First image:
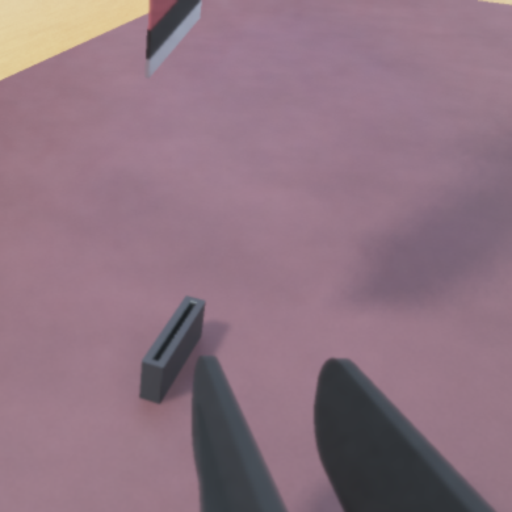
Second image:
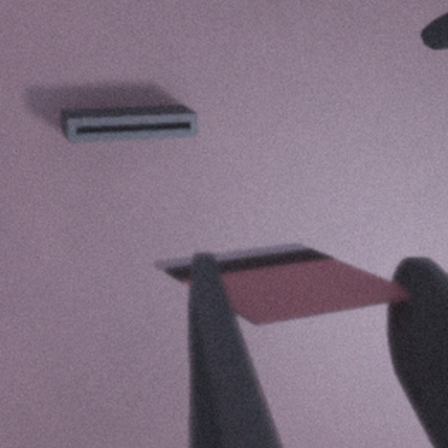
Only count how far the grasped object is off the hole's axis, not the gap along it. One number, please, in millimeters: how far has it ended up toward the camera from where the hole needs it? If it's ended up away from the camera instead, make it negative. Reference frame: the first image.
-2.2 mm
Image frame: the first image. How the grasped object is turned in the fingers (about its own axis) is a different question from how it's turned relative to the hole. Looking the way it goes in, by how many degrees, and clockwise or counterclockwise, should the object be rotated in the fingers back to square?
It should be rotated 2° clockwise back to square.
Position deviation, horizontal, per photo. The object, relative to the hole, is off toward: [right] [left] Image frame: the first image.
Left
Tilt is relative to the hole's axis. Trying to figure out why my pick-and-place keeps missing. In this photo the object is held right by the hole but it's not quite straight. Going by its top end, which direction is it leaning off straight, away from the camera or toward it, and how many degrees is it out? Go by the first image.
Toward the camera, 13°
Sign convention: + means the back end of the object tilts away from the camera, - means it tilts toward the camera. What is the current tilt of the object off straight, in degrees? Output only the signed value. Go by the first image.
-13
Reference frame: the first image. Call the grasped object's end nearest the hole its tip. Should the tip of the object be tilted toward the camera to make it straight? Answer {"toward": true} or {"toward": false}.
{"toward": true}
